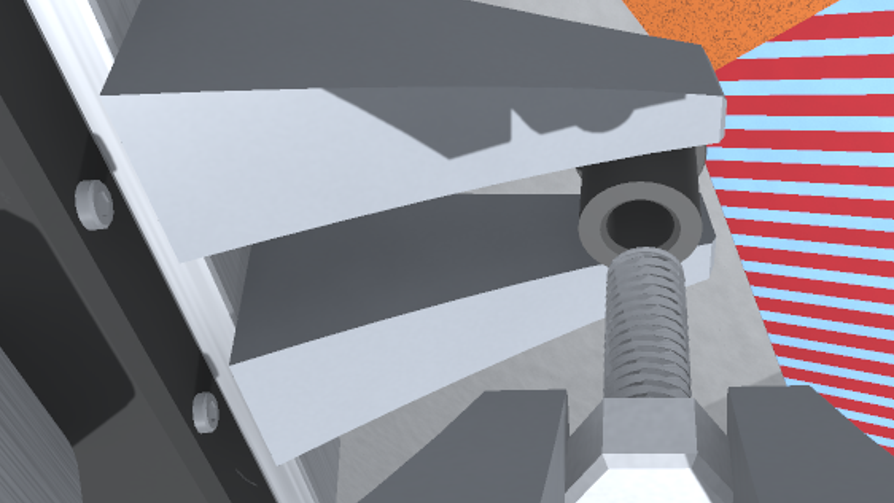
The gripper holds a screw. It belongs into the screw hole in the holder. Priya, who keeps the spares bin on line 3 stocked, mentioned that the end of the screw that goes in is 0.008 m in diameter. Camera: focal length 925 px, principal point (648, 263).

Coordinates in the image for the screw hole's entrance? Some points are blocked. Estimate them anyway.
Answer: (640, 230)
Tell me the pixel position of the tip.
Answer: (645, 273)
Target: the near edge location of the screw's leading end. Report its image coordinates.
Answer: (645, 245)
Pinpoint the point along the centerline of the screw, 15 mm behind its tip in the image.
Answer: (647, 392)
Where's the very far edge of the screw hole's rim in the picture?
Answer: (640, 254)
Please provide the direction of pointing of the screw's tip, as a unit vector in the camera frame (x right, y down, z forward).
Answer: [-0.01, -0.69, 0.72]
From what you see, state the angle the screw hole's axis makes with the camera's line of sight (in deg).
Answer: 42
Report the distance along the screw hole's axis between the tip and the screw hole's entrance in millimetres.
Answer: 19.8 mm
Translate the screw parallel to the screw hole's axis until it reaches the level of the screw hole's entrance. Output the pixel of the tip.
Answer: (643, 153)
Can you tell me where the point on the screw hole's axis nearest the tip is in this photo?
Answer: (641, 350)
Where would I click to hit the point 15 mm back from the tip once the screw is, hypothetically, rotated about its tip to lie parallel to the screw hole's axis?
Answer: (647, 392)
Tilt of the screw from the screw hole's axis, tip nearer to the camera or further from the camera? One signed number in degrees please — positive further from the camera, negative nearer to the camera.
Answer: 0
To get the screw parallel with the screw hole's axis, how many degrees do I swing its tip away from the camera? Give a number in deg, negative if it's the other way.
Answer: 0
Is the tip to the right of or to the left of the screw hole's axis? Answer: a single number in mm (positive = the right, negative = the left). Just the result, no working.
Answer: 0.5
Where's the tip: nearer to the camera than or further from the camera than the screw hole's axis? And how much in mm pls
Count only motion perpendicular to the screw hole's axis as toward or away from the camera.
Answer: 11.9 mm nearer
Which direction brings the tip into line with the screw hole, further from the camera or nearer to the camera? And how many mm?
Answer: 11.9 mm further
